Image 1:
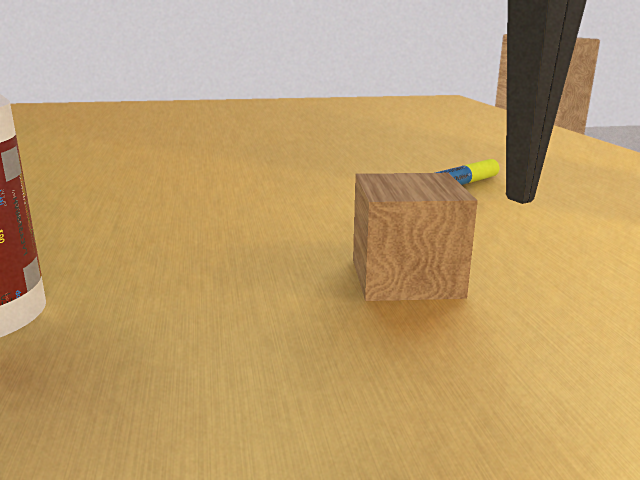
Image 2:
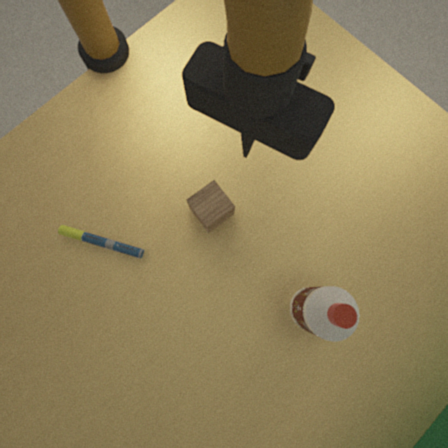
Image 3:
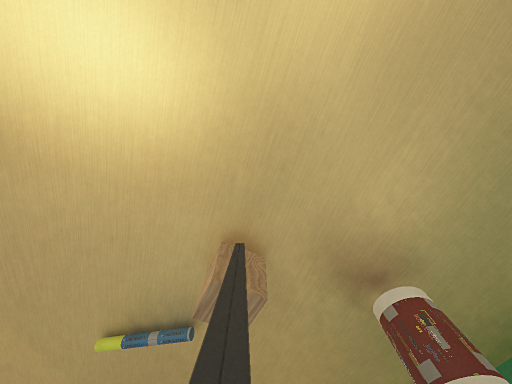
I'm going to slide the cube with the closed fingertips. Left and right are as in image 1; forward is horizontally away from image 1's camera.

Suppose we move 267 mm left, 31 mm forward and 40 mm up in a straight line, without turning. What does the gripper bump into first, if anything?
The bottle
